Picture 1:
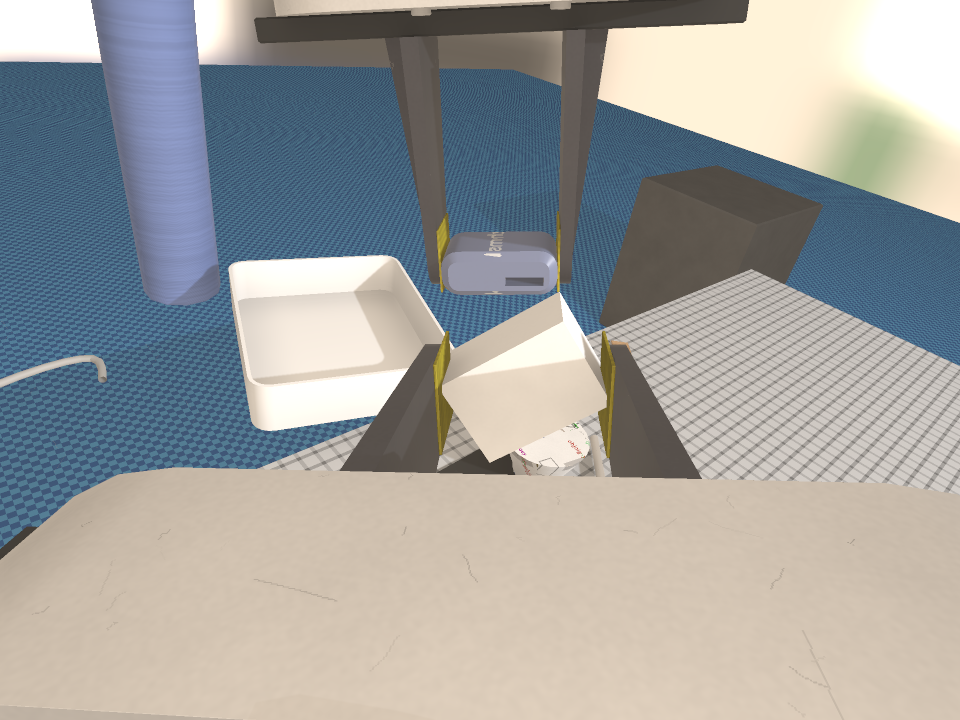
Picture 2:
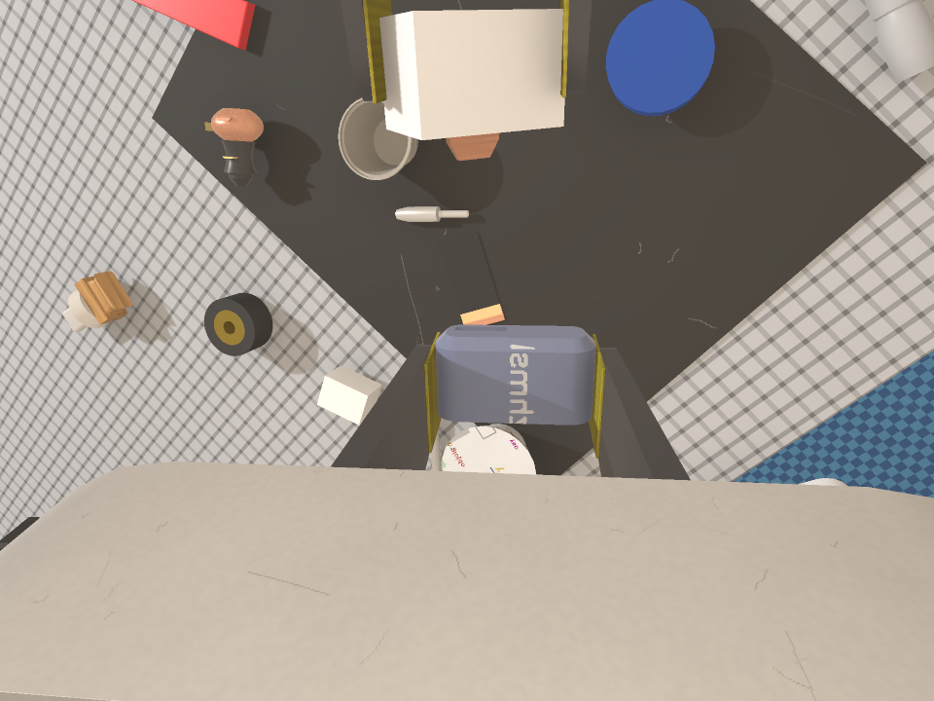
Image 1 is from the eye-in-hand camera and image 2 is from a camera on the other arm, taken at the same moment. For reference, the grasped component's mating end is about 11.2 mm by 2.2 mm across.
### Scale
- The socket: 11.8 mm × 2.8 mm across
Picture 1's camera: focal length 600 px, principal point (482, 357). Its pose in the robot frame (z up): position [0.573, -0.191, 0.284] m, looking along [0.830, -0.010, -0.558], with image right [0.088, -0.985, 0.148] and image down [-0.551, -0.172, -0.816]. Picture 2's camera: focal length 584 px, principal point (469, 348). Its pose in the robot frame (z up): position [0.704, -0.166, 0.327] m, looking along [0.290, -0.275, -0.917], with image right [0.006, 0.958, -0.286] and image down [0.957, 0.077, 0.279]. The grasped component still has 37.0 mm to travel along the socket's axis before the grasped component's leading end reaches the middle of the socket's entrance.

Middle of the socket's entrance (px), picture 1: (524, 281)
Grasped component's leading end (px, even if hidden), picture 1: (526, 348)
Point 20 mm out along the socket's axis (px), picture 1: (522, 311)
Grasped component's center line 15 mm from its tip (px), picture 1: (525, 373)
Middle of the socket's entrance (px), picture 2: (480, 328)
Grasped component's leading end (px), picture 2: (473, 158)
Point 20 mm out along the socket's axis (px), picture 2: (480, 240)
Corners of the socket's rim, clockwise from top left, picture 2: (455, 326), (506, 327), (506, 330), (454, 330)
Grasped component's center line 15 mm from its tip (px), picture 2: (471, 80)
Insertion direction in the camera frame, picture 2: [0.01, 0.95, 0.32]
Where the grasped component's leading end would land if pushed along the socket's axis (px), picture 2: (475, 326)
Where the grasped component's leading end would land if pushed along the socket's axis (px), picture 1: (528, 286)
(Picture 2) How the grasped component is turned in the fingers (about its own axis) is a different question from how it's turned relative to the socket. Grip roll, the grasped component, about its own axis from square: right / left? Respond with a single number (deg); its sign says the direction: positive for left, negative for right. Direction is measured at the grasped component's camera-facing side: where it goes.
-30
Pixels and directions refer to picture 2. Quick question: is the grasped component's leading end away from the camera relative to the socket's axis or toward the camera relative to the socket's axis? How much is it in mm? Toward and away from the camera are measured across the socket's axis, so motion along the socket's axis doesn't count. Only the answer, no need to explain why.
Away, 1.8 mm
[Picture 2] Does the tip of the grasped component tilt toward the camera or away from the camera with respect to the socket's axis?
Away
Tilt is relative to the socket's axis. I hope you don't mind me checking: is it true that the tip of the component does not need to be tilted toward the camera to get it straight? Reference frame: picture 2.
No
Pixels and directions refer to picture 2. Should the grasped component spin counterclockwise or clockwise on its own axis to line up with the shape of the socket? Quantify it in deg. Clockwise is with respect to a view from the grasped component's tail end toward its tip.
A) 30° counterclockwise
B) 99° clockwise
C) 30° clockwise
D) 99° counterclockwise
C
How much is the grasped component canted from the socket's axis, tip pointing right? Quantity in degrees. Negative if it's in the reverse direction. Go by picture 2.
1
